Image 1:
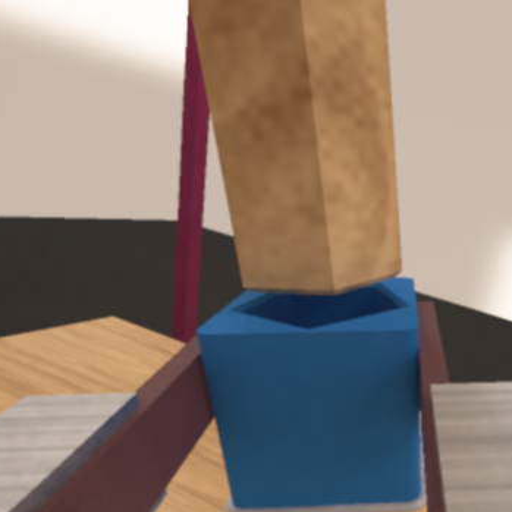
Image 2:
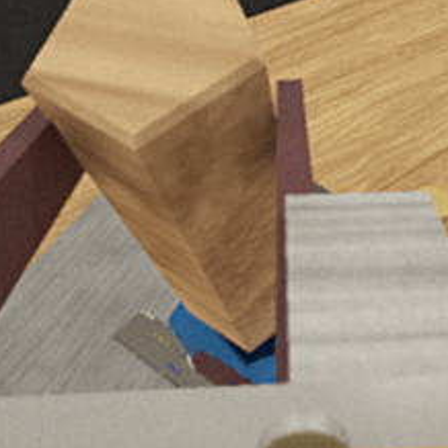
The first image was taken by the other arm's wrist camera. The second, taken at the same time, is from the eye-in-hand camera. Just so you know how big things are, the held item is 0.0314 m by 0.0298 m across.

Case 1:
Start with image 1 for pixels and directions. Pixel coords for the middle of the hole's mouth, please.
(324, 300)

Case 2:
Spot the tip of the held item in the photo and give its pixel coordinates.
(324, 279)

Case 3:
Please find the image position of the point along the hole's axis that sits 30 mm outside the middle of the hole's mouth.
(309, 138)

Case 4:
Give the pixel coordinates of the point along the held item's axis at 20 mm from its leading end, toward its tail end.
(312, 178)

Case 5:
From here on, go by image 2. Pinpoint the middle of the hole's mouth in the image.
(264, 301)

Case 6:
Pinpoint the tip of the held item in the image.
(250, 290)

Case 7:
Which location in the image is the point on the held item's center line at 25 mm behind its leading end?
(235, 255)

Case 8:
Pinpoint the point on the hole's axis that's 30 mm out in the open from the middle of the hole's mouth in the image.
(254, 257)

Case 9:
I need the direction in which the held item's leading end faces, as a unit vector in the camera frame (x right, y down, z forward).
[0.04, 0.51, 0.86]

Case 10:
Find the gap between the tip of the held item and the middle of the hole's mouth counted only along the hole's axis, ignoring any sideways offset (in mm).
3

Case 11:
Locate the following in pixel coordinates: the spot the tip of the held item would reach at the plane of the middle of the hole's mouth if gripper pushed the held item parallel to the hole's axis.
(251, 295)

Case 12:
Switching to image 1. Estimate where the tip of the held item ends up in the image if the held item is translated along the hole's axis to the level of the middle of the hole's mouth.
(326, 295)

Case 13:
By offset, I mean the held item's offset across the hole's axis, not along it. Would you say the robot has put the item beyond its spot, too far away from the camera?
Yes

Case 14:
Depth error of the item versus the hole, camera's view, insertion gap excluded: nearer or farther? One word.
farther

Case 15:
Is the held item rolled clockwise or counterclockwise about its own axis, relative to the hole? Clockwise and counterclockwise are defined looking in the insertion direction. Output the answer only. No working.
Counterclockwise

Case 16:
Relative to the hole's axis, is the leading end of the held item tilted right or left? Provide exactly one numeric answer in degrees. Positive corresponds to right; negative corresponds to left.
+1.8
